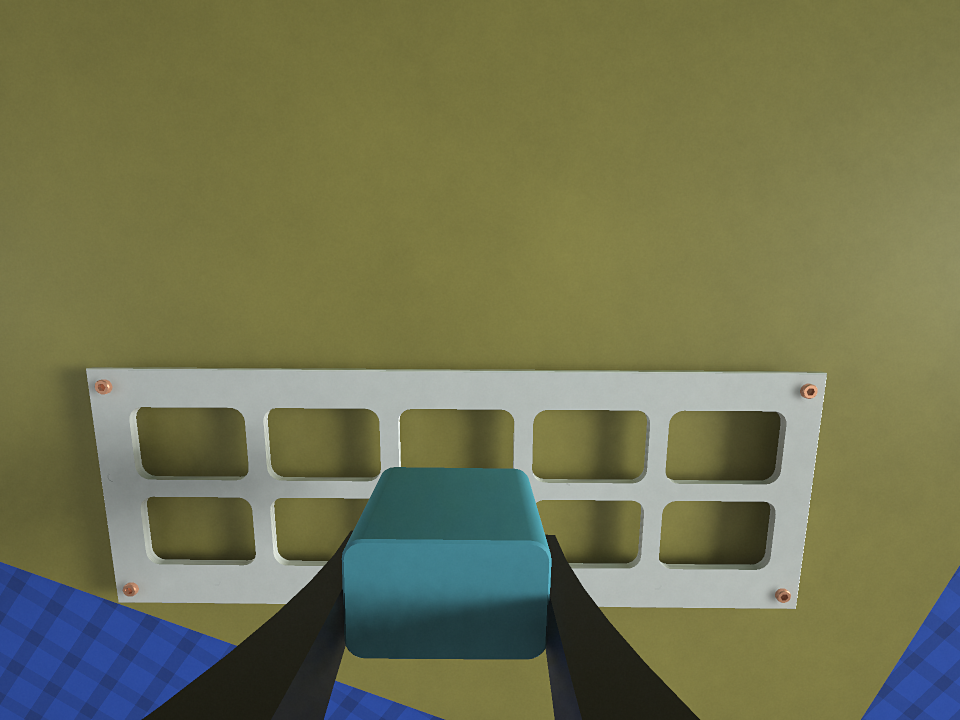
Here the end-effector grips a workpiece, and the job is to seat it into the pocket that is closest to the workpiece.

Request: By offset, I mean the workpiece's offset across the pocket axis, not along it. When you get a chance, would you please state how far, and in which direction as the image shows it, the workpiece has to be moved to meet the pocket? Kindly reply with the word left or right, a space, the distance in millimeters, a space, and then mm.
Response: left 2.0 mm

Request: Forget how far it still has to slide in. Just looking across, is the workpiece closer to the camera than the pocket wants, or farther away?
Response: farther away

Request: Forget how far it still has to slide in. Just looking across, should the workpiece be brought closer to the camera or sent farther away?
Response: closer
